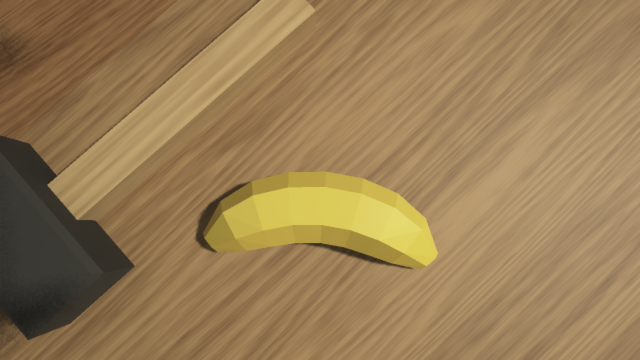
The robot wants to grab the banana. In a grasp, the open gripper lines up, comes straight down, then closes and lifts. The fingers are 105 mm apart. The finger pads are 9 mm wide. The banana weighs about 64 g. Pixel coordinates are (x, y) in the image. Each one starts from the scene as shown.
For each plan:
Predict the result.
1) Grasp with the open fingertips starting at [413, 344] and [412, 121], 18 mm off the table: It slips out of the fingers as they lift.
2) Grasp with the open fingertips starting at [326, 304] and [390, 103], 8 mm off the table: It's held firmly, and lifts cleanly.
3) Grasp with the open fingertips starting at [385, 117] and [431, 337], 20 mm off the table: It slips out of the fingers as they lift.
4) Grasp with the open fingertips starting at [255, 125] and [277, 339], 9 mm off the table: It's held firmly, and lifts cleanly.
